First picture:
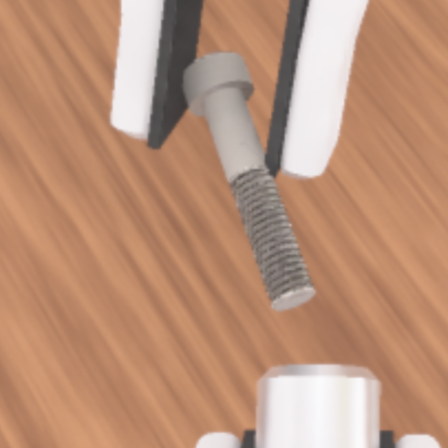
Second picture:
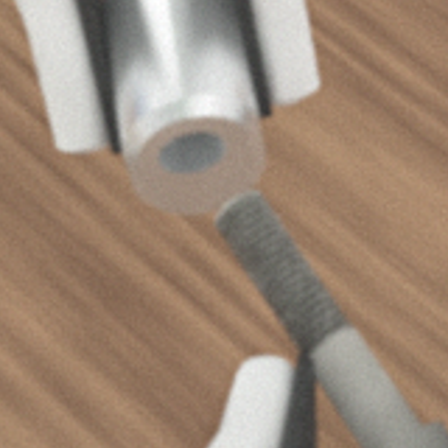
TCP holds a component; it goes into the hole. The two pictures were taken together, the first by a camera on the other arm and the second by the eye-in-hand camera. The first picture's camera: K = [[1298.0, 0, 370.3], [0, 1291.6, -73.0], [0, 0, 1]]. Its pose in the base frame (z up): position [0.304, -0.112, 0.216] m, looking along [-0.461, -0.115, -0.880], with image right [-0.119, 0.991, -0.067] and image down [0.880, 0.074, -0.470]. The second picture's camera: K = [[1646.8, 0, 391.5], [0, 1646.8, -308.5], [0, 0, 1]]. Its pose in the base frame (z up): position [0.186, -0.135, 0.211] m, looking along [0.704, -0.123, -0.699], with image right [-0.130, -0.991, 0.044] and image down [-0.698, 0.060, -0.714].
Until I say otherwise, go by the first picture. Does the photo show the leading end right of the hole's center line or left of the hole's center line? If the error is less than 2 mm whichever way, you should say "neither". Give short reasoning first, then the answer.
Leading end at (294, 300), hole at (321, 369)
Gap along the axis ≈ 8.2 mm
Pushed straight in, it lands at (292, 368)
Its miss has a component of 29.2 px left
Scale that way ≈ 8.12 px/mm
Offset = 29.2 / 8.12 = 3.6 mm
Final answer: left
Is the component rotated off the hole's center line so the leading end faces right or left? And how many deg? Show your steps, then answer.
Leading end at (294, 300)
30 mm back along its center line: (221, 98)
If it were straight, that would be at (300, 72)
The difference has a component of 79.3 px left
At about 7.37 px/mm, that's 79.3 / 7.37 = 10.8 mm
Its back end leans asin(10.8 / 30) = 21° that way, so its leading end points right
Final answer: 21 deg right
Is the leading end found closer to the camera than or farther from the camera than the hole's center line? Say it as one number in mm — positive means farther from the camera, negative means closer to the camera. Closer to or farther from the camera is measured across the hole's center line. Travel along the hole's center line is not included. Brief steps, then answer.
The first picture: leading end at (294, 300), hole at (321, 369)
The second picture: leading end at (237, 208), hole at (192, 153)
Let g be the gap along the axis, d the offset away from the first picture's camera, and s the offset to the right in the first picture
s ≈ -3.6 mm
In the first picture it looks 8.2 mm out along the axis: 1.0 g - 0.08 d = 8.2
In the second picture it looks 6.5 mm out along the axis: 0.83 g + 0.56 d + 0.04 s = 6.5
Solving: g = 8.2 mm, d = -0.3 mm
Final answer: -0.3
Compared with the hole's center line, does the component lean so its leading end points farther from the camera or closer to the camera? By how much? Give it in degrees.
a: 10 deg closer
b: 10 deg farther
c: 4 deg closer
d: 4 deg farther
a
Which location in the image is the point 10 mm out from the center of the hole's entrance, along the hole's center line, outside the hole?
(323, 286)
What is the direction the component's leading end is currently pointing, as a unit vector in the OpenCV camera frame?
[0.36, 0.79, -0.50]
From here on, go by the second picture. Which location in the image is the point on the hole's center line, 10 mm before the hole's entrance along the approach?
(206, 233)
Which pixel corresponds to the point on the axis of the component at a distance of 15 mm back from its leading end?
(316, 326)
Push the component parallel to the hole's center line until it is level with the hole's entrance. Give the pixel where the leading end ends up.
(224, 143)
